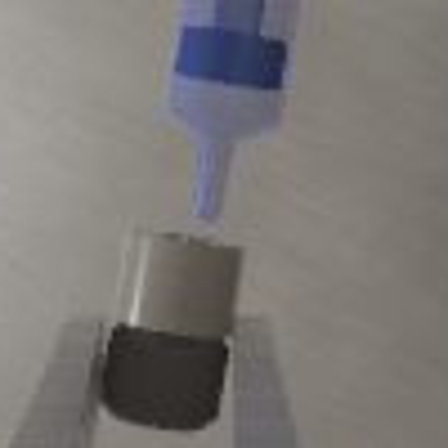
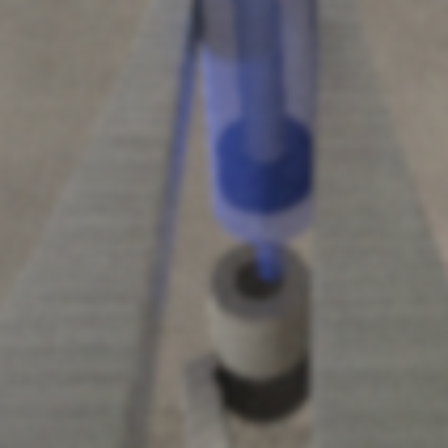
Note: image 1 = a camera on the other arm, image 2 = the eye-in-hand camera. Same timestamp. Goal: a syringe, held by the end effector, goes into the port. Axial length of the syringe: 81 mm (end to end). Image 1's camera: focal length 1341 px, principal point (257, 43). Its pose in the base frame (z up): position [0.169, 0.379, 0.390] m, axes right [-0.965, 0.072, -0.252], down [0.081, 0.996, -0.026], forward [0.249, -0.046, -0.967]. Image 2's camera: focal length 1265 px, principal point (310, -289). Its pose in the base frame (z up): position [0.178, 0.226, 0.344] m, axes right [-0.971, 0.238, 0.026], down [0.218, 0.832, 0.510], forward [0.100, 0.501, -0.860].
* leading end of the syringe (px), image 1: (204, 220)
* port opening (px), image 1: (187, 237)
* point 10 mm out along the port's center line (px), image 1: (200, 162)
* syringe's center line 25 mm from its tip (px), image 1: (235, 34)
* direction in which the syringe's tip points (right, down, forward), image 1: [-0.16, 0.98, -0.10]
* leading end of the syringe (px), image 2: (272, 270)
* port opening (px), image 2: (259, 279)
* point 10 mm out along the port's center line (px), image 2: (256, 231)
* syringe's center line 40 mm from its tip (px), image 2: (260, 62)
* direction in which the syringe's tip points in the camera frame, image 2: [0.03, 0.91, 0.41]
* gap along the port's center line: 2.6 mm
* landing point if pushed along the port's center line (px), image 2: (273, 282)
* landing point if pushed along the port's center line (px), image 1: (201, 239)

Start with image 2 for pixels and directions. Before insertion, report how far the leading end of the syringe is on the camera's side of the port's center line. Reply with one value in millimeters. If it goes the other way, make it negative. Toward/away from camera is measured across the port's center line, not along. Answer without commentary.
+0.9

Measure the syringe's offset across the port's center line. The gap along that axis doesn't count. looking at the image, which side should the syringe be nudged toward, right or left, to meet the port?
left

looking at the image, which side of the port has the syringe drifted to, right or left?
right

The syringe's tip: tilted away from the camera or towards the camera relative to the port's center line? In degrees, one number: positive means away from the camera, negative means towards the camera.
0
